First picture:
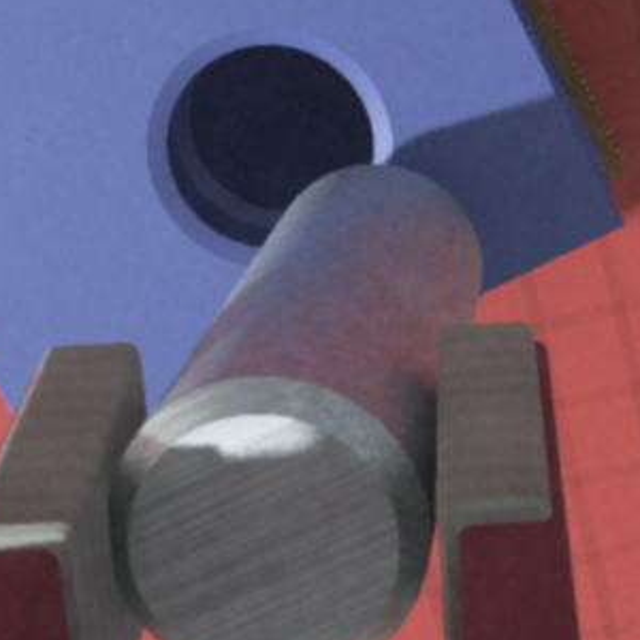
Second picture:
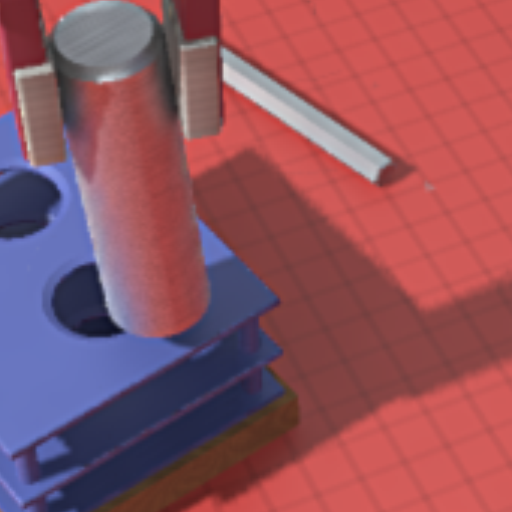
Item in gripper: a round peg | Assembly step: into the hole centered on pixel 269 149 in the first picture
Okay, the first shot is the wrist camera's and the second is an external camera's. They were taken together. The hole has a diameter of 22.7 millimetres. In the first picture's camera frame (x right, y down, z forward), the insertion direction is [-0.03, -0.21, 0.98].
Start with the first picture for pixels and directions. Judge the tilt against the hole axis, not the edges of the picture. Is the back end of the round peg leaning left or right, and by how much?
Left, 3.2°

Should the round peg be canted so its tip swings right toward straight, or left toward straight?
Left

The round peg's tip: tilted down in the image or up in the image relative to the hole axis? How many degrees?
0.6° down

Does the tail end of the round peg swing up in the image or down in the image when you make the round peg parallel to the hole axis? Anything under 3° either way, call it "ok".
ok

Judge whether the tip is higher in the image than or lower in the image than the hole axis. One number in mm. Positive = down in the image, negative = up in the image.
11.0

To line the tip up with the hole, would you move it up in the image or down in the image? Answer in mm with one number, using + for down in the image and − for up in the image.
-11.0

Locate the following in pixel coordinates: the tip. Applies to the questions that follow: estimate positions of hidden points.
(378, 263)

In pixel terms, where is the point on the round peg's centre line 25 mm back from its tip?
(351, 328)

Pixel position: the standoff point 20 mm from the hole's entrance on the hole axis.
(250, 189)

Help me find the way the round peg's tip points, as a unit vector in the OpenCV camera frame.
[0.03, -0.20, 0.98]

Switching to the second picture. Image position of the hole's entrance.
(102, 295)

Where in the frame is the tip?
(160, 303)

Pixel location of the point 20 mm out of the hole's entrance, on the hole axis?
(92, 234)

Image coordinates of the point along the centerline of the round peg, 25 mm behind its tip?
(143, 225)

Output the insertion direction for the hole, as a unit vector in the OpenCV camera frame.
[-0.03, 0.60, 0.80]

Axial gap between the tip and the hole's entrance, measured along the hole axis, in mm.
7.0 mm

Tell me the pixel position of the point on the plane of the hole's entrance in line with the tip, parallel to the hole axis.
(162, 324)

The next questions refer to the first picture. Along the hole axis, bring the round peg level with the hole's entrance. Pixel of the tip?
(380, 247)

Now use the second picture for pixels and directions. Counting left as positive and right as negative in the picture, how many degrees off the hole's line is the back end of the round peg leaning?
3.3°
